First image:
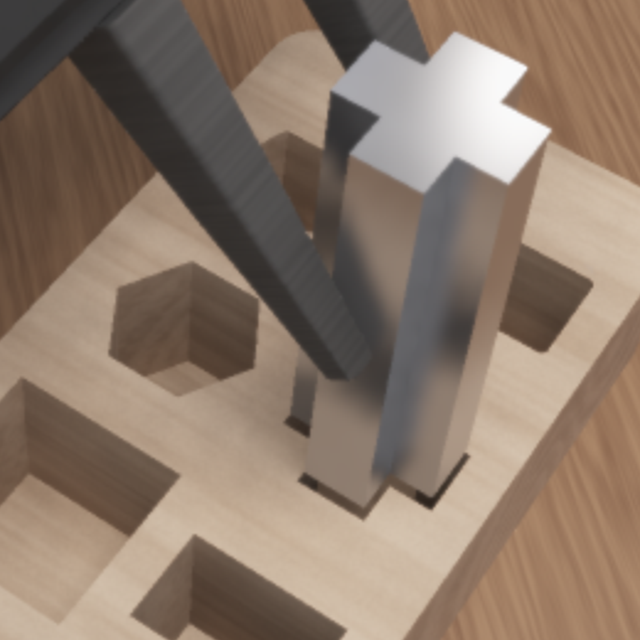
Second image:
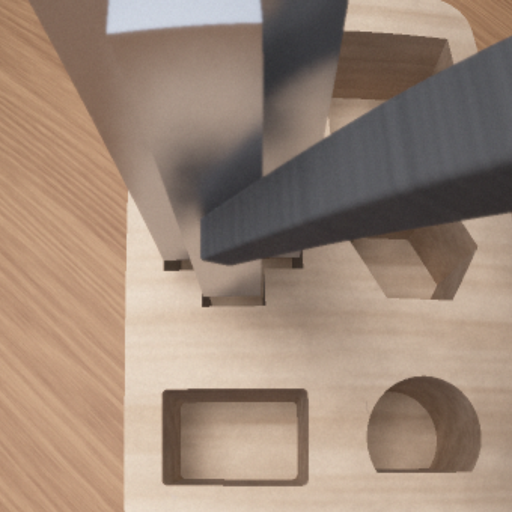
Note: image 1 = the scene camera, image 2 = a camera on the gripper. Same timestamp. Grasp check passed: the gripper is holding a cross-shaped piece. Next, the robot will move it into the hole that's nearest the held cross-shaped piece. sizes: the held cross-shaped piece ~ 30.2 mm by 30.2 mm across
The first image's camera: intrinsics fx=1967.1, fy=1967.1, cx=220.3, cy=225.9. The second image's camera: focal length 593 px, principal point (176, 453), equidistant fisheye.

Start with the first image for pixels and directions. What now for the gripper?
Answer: It's lined up and straight, so push it straight in.
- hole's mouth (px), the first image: (376, 439)
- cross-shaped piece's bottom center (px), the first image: (378, 431)
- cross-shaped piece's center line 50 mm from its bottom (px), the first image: (409, 266)
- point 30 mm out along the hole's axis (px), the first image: (394, 346)
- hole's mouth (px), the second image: (232, 240)
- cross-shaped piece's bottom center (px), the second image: (230, 232)
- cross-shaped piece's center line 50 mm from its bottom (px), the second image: (214, 114)
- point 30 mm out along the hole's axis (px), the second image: (225, 183)
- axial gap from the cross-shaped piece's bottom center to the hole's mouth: 3.6 mm
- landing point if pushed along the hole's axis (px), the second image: (231, 238)
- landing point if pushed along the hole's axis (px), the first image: (376, 442)
